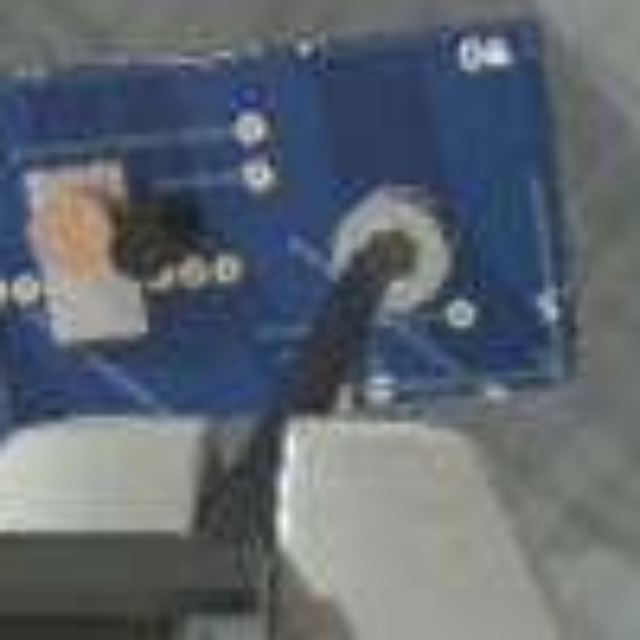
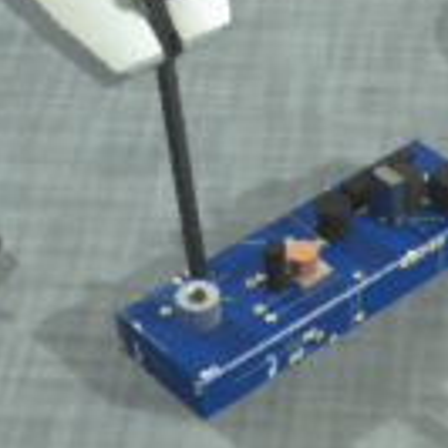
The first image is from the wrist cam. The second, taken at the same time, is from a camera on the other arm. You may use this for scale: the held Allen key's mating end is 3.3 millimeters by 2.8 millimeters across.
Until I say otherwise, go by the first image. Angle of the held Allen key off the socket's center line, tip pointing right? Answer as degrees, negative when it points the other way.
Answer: -3
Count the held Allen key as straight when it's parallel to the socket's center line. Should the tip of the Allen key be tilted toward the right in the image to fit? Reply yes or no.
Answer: yes
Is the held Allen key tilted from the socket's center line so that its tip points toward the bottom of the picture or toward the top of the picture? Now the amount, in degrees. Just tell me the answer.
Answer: 0°
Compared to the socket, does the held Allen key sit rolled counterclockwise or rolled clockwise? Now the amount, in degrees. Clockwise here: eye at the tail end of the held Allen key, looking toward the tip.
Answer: Hard to tell from this view: somewhere between 30° clockwise and 2° clockwise. I'd look again from closer, or from another side.
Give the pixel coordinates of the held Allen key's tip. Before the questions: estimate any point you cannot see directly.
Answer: (369, 270)
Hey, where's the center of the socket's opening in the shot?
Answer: (390, 256)
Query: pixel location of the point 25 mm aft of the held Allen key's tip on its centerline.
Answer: (317, 374)
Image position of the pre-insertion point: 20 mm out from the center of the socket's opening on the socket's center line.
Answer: (331, 333)
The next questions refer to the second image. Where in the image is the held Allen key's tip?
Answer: (198, 273)
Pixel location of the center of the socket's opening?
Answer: (197, 295)
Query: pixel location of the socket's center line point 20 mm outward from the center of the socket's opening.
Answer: (189, 201)
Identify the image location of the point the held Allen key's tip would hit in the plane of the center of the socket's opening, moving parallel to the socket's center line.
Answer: (200, 294)
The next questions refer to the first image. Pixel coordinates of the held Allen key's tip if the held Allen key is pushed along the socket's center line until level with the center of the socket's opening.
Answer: (382, 254)
